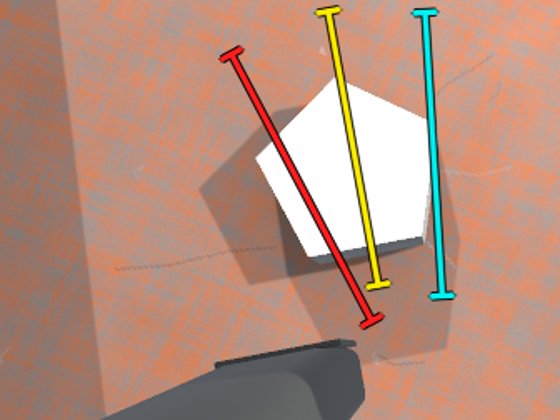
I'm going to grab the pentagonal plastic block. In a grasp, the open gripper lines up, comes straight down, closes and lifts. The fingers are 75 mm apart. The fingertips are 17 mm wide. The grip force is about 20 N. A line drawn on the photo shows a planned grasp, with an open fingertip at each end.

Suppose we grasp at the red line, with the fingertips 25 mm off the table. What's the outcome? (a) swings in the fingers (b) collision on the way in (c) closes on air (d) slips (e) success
c
